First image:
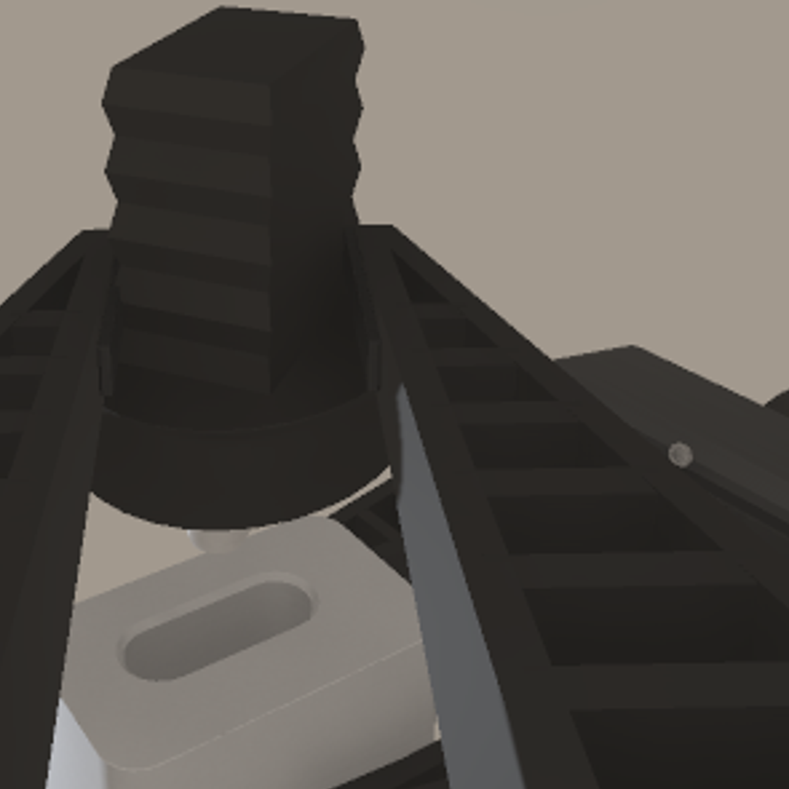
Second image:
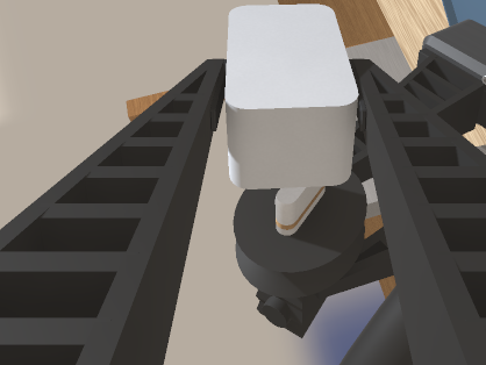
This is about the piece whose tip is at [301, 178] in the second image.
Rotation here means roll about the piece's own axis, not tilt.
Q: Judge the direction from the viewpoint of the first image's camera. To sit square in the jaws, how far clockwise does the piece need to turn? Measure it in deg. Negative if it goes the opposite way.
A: -23

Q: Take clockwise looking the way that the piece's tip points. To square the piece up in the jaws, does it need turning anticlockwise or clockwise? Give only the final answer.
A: Anticlockwise

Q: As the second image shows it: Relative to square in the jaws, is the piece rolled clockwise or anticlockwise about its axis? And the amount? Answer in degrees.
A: Anticlockwise, 23°
